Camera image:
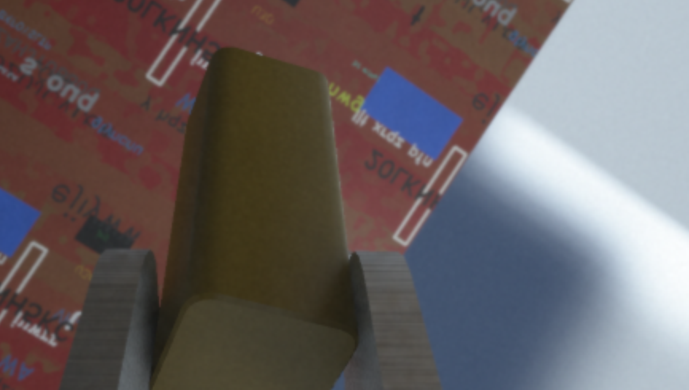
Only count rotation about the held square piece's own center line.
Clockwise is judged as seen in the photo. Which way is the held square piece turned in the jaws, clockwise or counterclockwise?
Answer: clockwise
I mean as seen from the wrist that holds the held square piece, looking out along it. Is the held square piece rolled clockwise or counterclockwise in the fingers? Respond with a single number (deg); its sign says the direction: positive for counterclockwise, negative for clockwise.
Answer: -18
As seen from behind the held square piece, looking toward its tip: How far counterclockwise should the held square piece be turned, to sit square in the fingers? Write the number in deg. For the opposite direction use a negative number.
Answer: 18
